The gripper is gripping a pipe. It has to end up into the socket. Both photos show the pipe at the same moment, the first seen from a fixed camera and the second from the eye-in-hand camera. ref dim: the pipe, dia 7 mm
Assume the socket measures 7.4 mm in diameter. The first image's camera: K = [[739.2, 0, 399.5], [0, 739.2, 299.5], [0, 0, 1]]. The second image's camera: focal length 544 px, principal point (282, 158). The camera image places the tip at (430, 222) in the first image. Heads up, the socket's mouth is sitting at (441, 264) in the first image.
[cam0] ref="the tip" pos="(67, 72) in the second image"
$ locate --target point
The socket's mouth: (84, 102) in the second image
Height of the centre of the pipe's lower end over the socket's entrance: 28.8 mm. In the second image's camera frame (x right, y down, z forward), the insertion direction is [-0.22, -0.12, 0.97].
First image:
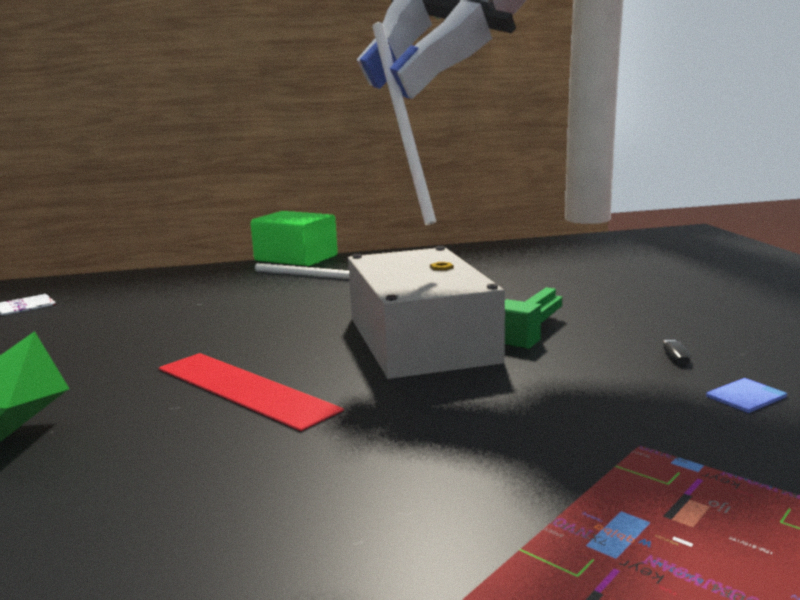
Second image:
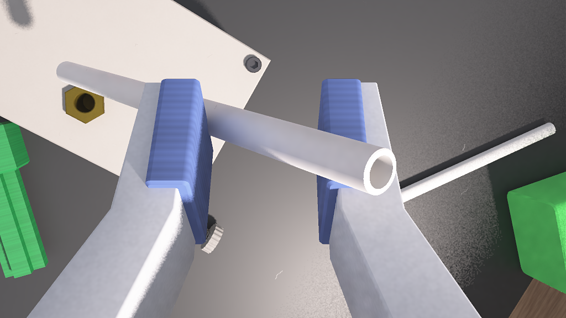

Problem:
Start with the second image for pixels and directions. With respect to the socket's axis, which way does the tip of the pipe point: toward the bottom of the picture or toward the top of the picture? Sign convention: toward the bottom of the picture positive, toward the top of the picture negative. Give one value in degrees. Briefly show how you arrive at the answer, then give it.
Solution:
Tip at (67, 72)
50 mm back along its center line: (131, 92)
If it were straight, that would be at (33, 64)
The difference has a component of 26.9 px toward the bottom of the picture
At about 4.07 px/mm, that's 26.9 / 4.07 = 6.6 mm
Its tail end leans asin(6.6 / 50) = 8° that way, so its tip points toward the top of the picture
Answer: -8
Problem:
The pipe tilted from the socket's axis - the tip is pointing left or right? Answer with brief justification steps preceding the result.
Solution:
Tip at (67, 72)
50 mm back along its center line: (131, 92)
If it were straight, that would be at (33, 64)
The difference has a component of 94.0 px right
At about 4.25 px/mm, that's 94.0 / 4.25 = 22.1 mm
Its tail end leans asin(22.1 / 50) = 26° that way, so its tip points left
Answer: Left
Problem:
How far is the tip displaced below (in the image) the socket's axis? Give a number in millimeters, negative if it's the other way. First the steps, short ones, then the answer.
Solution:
Tip at (67, 72), socket at (84, 102)
Gap along the axis ≈ 28.8 mm
Pushed straight in, it lands at (79, 74)
Its miss has a component of 28.2 px toward the top of the picture
Scale that way ≈ 2.65 px/mm
Offset = 28.2 / 2.65 = 10.6 mm
Answer: -10.6
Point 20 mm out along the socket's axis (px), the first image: (441, 233)
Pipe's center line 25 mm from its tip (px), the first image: (420, 185)
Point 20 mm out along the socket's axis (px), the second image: (76, 104)
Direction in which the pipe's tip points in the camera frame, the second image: [-0.63, -0.23, 0.74]
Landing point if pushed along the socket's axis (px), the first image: (431, 267)
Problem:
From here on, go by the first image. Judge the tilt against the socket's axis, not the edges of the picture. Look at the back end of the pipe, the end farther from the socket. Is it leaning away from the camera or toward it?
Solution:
Away
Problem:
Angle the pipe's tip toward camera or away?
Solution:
away
